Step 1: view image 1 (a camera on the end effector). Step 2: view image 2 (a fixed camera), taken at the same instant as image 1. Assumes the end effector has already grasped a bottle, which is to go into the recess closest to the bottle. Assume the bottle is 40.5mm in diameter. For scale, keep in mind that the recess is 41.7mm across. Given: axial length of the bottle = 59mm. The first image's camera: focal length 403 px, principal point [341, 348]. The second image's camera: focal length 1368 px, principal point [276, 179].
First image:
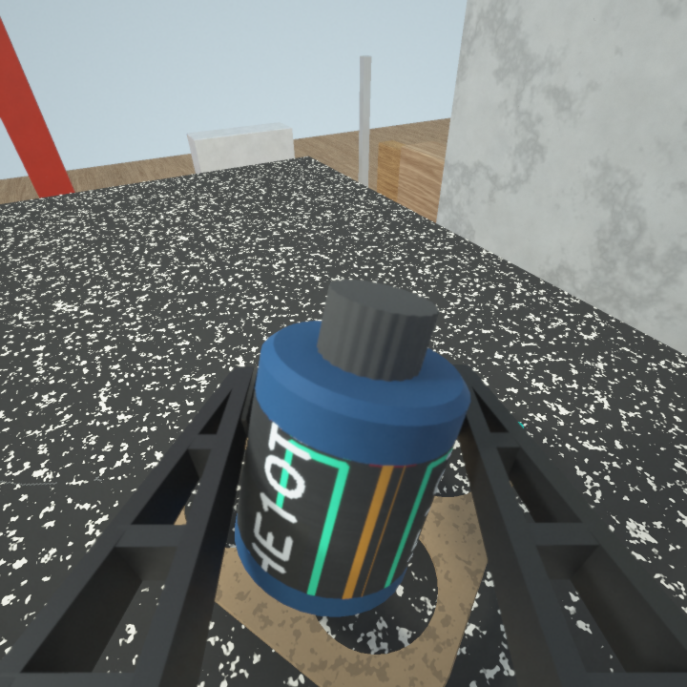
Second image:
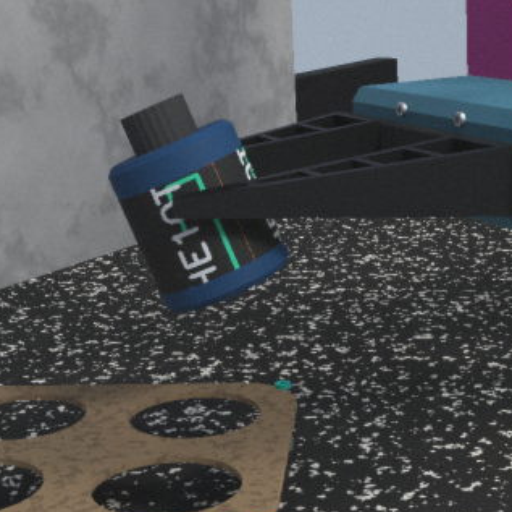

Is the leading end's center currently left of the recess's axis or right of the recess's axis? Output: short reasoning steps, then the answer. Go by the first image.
Leading end at [322, 536], recess at [372, 574]
Gap along the axis ≈ 42.8 mm
Pushed straight in, it lands at [328, 603]
Its miss has a component of 43.5 px left
Scale that way ≈ 3.23 px/mm
Offset = 43.5 / 3.23 = 13.5 mm
Answer: left
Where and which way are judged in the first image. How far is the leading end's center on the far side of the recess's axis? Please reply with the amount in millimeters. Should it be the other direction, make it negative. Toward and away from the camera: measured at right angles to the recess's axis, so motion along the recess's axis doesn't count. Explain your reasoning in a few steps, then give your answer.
The first image: leading end at [322, 536], recess at [372, 574]
The second image: leading end at [230, 286], recess at [194, 414]
Let g be the gap along the axis, d the offset away from the first image's camera, and s the offset to the right in the first image
s ≈ -13.5 mm
In the first image it looks 6.4 mm out along the axis: 0.37 g + 0.92 d + 0.12 s = 6.4
In the second image it looks 37.1 mm out along the axis: 0.94 g - 0.13 d + 0.31 s = 37.1
Solving: g = 42.7 mm, d = -8.5 mm
Answer: -8.5
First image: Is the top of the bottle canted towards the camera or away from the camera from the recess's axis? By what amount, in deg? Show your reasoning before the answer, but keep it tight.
If it were straight, the bottle would be seen about 26° from end-on
It's seen about 43° from end-on
Its top leans 43 - 26 = 17° away from the camera, so its leading end points towards the camera
Answer: 17 deg away
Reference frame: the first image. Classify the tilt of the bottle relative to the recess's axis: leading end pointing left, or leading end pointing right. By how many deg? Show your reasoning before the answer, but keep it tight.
Leading end at [322, 536]
50 mm back along its center line: [372, 342]
If it were straight, that would be at [307, 383]
The difference has a component of 62.4 px right
At about 5.8 px/mm, that's 62.4 / 5.8 = 10.8 mm
Its top leans asin(10.8 / 50) = 12° that way, so its leading end points left
Answer: 12 deg left
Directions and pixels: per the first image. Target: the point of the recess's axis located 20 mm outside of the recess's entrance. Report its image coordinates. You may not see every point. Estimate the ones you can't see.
[374, 545]
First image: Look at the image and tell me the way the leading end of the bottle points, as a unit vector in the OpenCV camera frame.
[-0.21, 0.91, 0.37]
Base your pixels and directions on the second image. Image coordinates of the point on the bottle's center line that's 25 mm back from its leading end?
[197, 211]
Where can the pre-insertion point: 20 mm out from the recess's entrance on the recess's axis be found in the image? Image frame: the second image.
[191, 352]
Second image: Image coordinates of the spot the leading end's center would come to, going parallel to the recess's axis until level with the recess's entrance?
[236, 421]
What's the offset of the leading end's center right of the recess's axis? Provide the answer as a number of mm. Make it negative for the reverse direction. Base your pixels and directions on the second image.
12.9
